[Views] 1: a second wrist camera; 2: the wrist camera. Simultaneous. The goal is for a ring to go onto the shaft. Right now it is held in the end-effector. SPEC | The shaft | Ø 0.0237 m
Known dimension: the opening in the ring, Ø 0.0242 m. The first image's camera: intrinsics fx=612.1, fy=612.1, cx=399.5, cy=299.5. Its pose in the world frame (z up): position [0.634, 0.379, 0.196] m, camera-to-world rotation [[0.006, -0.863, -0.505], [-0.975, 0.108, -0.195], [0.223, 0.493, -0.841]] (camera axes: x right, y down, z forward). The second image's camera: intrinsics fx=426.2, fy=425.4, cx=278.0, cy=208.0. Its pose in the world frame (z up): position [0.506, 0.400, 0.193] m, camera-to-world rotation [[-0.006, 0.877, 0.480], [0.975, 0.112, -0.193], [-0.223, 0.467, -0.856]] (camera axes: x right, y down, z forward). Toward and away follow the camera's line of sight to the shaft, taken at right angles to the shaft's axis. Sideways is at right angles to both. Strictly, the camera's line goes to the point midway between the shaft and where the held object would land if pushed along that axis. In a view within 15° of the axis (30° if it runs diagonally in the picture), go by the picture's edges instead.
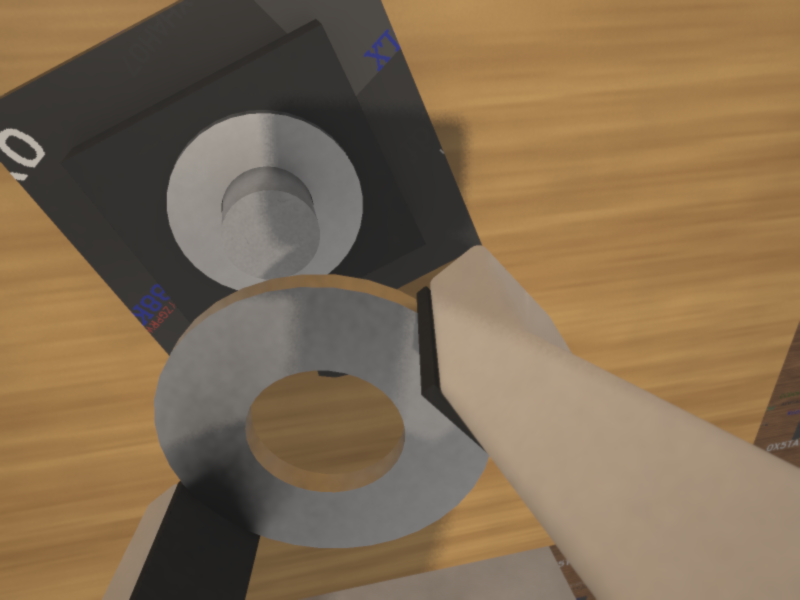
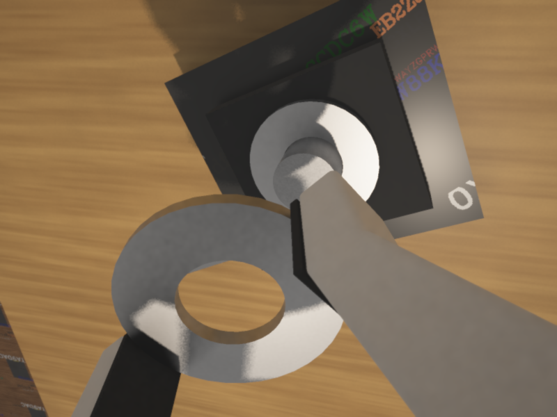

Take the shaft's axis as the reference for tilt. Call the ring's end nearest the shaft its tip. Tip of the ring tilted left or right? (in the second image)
Left
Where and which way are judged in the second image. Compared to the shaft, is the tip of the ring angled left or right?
Left.
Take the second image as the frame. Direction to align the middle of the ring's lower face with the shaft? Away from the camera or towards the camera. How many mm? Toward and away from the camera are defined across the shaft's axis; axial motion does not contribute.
0 mm
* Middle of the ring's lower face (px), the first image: (328, 417)
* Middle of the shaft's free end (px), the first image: (271, 236)
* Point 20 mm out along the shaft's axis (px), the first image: (275, 274)
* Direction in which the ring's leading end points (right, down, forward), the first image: [0.00, -0.49, 0.87]
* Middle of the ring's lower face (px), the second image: (231, 293)
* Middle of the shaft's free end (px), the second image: (304, 184)
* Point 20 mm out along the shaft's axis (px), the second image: (294, 210)
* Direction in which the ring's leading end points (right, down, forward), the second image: [0.00, -0.49, 0.87]
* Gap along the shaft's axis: 66 mm
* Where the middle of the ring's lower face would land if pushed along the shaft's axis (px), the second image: (289, 176)
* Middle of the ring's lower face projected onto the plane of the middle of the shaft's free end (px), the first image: (295, 243)
